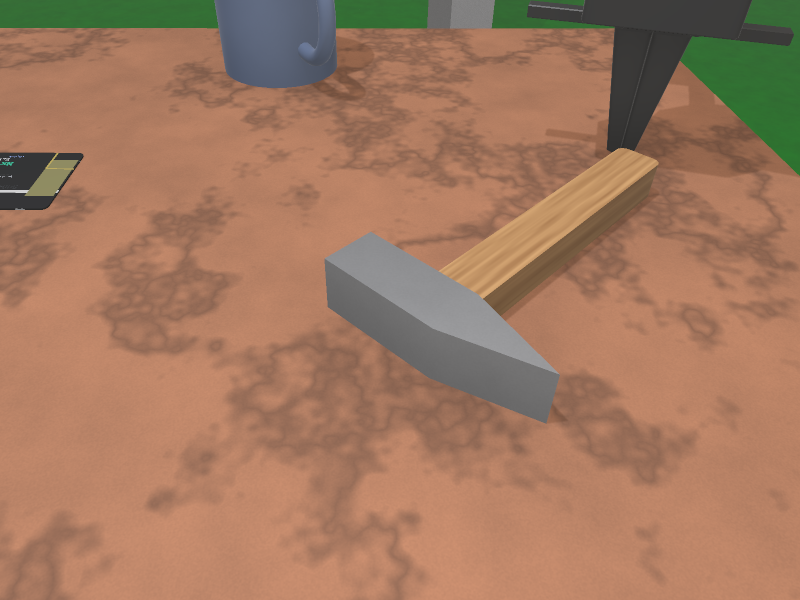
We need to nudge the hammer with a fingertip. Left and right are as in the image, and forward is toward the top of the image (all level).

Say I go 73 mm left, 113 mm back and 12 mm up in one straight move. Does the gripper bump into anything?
Yes
